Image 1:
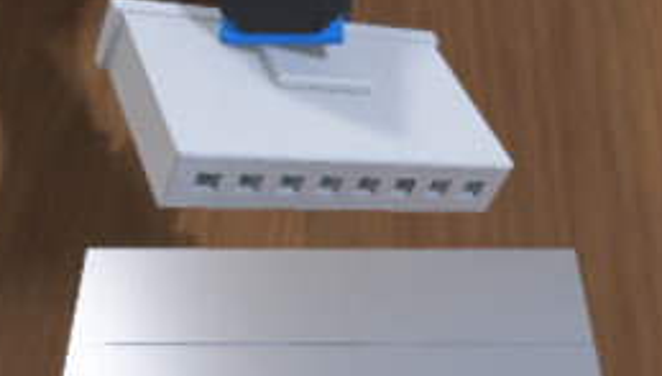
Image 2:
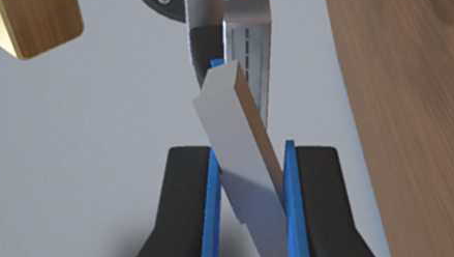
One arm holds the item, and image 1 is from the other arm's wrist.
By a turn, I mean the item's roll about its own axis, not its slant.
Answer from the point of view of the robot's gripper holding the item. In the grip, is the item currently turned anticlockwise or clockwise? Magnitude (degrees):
20.8° anticlockwise
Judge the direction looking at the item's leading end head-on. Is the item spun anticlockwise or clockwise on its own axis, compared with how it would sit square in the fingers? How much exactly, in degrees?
20.8° clockwise
